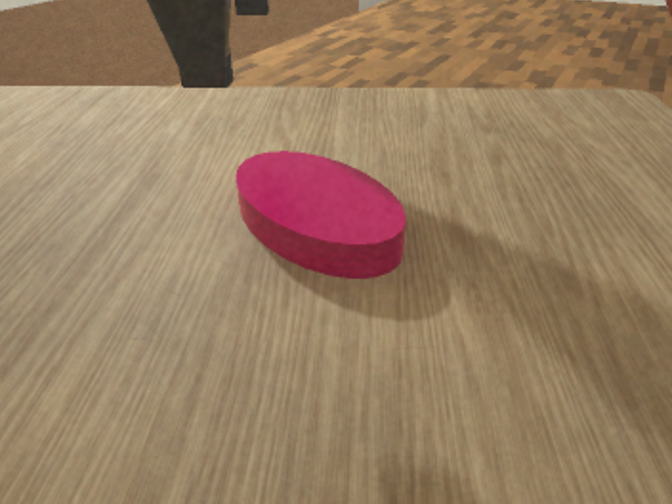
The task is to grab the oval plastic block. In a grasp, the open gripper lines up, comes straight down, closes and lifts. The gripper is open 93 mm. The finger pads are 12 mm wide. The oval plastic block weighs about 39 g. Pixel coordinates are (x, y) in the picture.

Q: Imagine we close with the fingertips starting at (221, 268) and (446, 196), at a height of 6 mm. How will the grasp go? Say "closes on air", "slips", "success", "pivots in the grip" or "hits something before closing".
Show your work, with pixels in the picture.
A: Way in: clear.
The fingers overlap it by 8 mm from their tips.
Width at the pads: 45 mm
Once gripped, the pads press on it about 10° from head-on.
Weight: about 39 g
Center of mass: (315, 207), 17 mm horizontally from the middle of where it's gripped
The pads can hold that.
Answer: success
